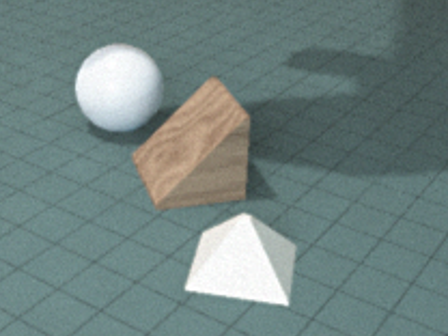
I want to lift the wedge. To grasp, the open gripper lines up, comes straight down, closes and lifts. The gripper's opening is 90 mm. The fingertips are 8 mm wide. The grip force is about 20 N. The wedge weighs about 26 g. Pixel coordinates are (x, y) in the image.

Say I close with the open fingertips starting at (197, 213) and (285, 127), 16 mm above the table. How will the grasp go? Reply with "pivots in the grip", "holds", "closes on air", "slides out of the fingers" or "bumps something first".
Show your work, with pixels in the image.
Way in: clear.
The fingers overlap it by 24 mm from their tips.
They meet a corner or a slope.
That's too steep for friction to hold.
Answer: slides out of the fingers
